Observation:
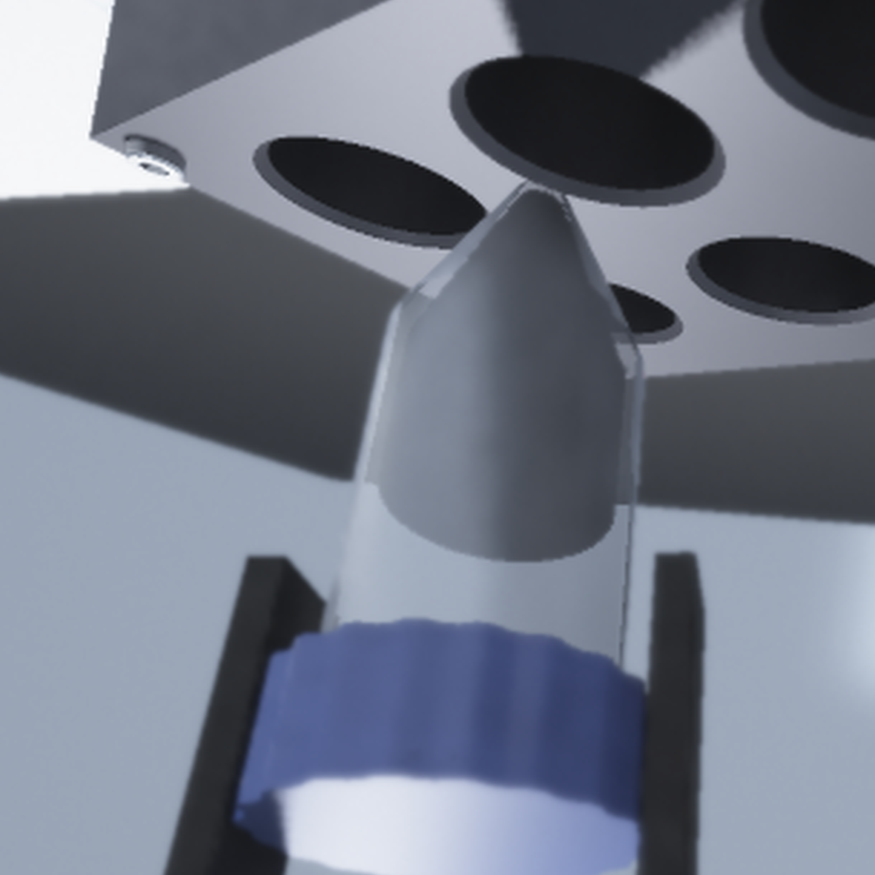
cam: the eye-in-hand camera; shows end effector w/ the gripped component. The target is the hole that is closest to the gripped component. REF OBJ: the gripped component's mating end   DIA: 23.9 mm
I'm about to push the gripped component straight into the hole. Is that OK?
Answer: No. Tilt the gripped component's back end 25° away from the viewer, pivoting on its tip. Move the gripped component 3.9 mm to the right and 1.3 mm toward the viewer. Then guide it straight in.
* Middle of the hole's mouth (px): (590, 140)
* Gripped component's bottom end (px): (540, 204)
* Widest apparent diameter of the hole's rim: 257 px
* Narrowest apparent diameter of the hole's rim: 120 px
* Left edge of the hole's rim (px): (462, 105)
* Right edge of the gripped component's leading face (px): (569, 211)
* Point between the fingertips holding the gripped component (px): (488, 586)
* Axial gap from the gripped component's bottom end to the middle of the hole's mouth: 7.3 mm
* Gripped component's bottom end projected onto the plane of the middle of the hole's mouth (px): (551, 136)
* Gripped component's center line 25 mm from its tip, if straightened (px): (503, 438)
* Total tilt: 25°
